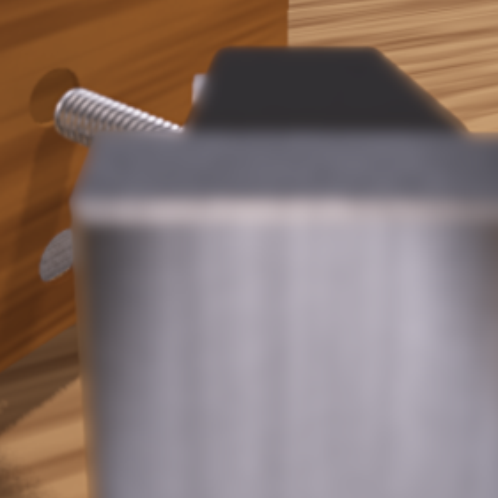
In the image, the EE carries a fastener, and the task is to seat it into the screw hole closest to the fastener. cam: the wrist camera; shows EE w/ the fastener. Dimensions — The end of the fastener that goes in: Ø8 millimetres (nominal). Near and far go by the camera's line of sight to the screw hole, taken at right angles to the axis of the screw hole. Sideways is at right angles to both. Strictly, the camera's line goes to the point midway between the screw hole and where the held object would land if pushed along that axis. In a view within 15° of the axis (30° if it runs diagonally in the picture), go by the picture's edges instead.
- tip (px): [72, 111]
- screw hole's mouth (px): [55, 97]
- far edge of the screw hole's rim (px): [74, 107]
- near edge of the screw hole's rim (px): [34, 87]
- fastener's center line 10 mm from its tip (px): [115, 130]
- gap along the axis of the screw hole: 1.8 mm
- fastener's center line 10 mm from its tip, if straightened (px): [113, 132]
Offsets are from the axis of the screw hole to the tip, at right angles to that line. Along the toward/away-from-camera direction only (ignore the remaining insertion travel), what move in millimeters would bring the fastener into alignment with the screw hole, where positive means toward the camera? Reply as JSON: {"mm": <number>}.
{"mm": 2.9}
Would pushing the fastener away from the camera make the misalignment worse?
Yes
